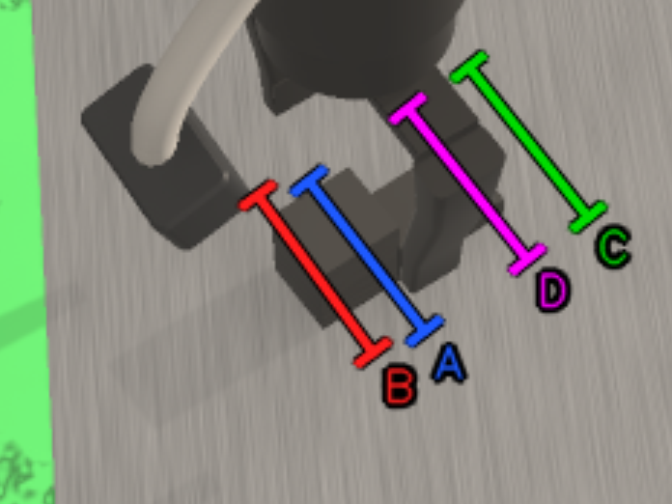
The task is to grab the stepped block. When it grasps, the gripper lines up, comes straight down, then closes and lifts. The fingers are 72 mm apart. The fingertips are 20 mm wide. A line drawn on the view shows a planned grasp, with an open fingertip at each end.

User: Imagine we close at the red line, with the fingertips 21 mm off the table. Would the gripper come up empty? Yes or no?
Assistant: No
